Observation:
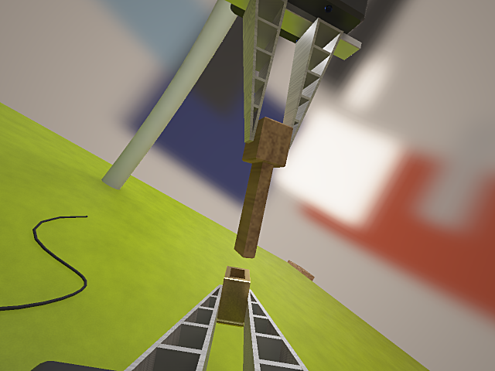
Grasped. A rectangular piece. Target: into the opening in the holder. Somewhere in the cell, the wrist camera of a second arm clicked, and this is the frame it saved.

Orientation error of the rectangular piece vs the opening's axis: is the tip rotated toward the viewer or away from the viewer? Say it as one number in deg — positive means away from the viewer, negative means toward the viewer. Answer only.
2

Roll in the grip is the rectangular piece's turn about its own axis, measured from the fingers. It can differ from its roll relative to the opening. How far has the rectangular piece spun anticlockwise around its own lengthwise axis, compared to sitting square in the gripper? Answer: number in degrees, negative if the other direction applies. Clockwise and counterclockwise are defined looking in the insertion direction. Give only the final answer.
6

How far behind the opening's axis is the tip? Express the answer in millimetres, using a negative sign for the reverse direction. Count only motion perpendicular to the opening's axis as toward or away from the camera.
9

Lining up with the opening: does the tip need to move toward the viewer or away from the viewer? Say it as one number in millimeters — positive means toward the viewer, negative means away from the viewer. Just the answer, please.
9

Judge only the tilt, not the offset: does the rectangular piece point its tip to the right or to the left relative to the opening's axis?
left

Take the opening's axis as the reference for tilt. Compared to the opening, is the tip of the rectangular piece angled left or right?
Left.

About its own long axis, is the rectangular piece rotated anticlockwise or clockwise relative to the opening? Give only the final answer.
anticlockwise

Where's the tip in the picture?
[243, 254]

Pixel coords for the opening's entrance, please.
[237, 273]

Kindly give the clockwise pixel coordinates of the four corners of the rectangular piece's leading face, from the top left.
[235, 250], [243, 251], [252, 258], [243, 257]

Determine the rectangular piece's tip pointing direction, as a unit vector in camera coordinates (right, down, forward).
[-0.21, 0.98, -0.05]

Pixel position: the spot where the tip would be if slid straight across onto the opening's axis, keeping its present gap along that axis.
[240, 257]

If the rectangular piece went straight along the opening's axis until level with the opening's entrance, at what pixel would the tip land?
[241, 269]

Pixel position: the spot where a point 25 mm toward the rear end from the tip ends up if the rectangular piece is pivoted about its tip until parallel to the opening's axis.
[249, 220]
